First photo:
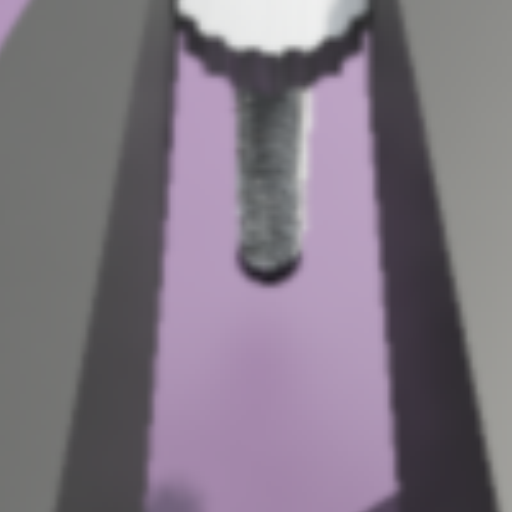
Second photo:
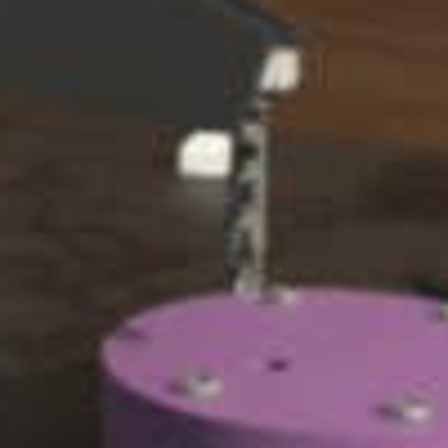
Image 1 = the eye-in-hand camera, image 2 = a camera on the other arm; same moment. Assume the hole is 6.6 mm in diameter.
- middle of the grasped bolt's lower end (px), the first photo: (270, 240)
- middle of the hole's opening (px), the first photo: (268, 255)
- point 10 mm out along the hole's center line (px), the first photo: (269, 204)
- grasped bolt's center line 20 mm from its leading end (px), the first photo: (271, 116)
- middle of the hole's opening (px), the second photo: (268, 364)
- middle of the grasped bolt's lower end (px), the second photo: (242, 293)
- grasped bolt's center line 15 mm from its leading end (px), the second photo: (245, 200)
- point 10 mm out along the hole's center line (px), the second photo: (270, 304)
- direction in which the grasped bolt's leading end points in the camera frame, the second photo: [-0.03, 0.90, 0.44]
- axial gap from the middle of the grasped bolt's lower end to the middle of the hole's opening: 11.4 mm
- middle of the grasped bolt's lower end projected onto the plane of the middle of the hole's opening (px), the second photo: (240, 362)
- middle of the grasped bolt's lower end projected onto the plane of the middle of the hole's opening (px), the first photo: (269, 298)
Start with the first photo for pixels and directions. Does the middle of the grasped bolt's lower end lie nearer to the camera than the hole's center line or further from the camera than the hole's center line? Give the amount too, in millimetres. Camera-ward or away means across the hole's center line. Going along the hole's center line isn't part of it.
4.5 mm nearer
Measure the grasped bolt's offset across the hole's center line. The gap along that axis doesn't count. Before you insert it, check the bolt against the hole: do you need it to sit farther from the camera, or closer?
Farther
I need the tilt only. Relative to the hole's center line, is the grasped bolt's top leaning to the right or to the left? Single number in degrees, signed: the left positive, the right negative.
0
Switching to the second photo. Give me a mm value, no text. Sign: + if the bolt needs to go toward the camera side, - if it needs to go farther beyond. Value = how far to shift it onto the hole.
0.9
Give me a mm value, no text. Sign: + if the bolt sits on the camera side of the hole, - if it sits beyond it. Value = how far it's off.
-0.9
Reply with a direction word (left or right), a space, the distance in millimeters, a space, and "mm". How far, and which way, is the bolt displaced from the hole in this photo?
left 4.4 mm
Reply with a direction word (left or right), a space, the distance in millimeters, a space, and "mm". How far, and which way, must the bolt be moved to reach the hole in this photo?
right 4.4 mm
